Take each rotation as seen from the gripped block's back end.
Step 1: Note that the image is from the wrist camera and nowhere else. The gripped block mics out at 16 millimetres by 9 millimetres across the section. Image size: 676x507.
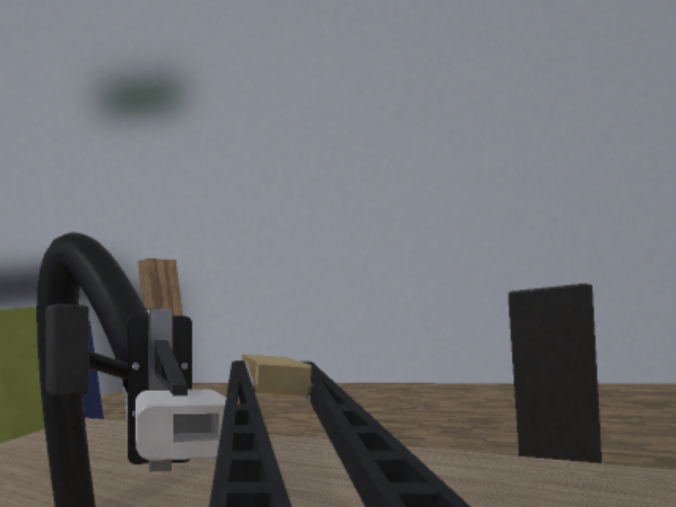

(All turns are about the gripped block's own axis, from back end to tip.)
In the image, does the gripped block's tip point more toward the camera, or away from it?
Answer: Away

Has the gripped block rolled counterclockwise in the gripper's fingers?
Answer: No
